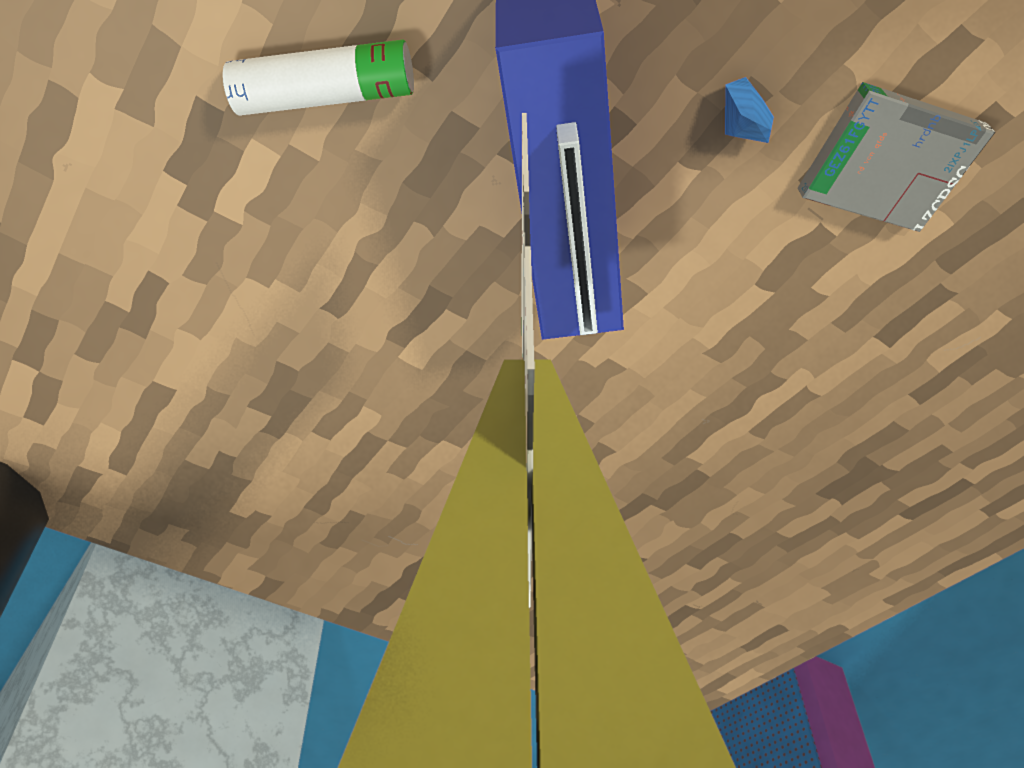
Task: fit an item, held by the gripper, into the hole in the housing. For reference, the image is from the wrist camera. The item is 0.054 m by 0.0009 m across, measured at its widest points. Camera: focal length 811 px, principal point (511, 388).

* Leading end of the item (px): (523, 225)
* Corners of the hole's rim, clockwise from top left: (563, 148), (574, 147), (592, 331), (584, 332)
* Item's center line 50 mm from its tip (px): (526, 359)
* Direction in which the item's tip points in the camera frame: [0.00, -0.65, 0.76]
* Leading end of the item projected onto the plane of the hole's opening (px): (522, 202)
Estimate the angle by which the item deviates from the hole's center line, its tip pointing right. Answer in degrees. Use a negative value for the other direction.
0
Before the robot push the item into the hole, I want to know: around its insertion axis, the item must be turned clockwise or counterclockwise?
Counterclockwise
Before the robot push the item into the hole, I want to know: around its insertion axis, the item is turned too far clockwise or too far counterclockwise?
Too far clockwise
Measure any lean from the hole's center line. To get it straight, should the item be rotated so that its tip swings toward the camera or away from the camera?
Toward the camera
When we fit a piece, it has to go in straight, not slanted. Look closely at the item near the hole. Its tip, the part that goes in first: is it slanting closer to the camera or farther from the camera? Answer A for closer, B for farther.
B
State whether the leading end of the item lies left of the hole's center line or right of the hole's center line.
Left
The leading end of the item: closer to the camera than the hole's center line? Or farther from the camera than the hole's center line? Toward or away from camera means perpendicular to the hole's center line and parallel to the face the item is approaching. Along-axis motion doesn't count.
Closer
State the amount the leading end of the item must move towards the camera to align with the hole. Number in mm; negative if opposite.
-14.6
